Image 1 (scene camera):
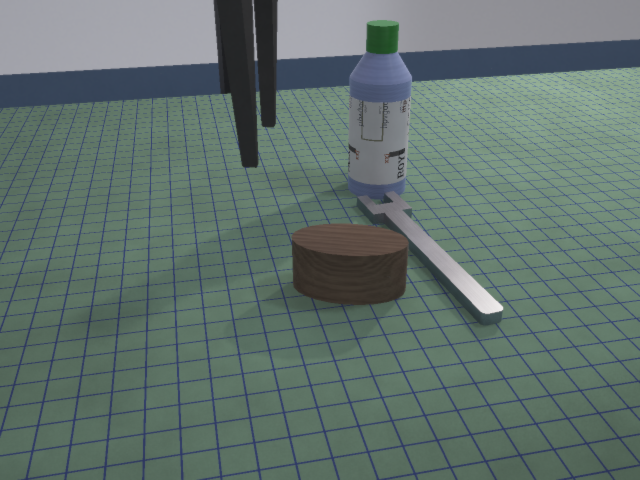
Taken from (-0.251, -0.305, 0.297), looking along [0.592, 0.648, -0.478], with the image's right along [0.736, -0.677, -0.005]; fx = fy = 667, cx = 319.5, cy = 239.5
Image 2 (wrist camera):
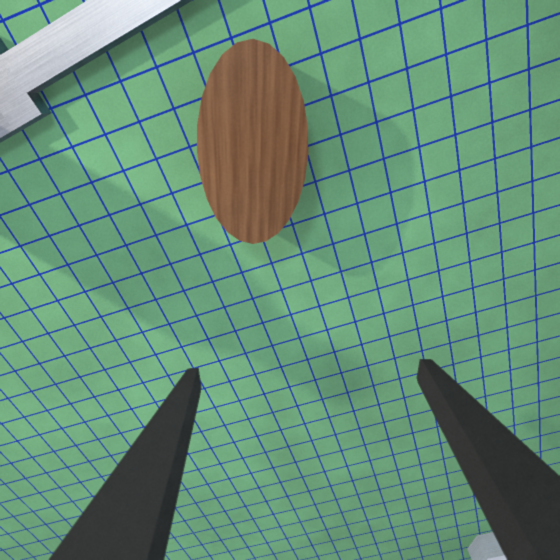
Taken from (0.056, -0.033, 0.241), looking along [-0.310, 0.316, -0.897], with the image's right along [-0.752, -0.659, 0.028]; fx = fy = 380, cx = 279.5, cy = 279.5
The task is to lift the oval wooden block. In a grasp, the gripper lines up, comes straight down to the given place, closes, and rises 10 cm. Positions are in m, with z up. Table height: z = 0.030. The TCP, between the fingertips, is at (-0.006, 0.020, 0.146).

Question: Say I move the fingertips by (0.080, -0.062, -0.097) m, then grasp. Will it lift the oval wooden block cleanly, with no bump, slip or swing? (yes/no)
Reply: no

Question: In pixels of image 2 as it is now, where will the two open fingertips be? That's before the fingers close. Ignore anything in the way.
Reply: (170, 46) and (332, 42)

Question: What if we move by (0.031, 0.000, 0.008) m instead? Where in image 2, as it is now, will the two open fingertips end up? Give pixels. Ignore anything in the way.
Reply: (103, 339) and (356, 329)

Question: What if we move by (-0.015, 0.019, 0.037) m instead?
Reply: (179, 545) and (448, 533)

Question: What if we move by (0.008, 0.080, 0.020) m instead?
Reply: (26, 550) and (237, 540)

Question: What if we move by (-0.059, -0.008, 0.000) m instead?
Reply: (347, 445) and (539, 437)
